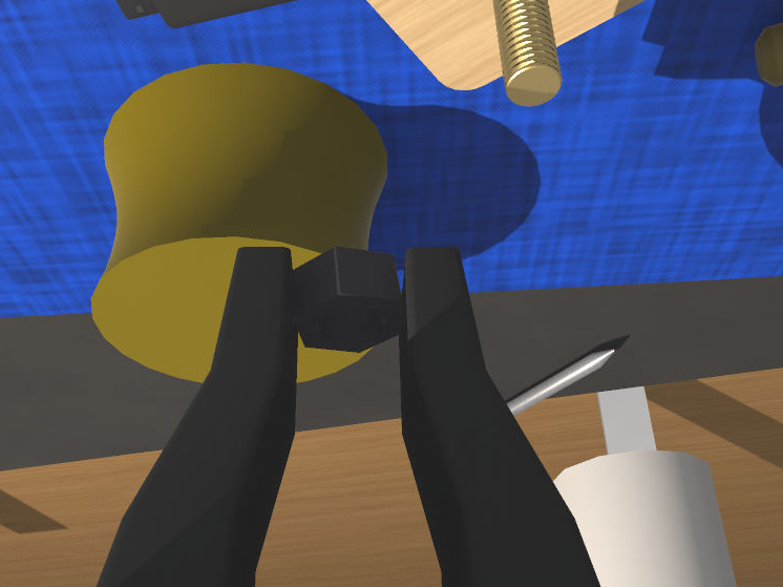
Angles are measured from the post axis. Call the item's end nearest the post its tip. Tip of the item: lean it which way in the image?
Right

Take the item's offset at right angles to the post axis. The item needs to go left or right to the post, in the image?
Right

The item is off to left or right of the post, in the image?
Left

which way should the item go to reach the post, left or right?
right
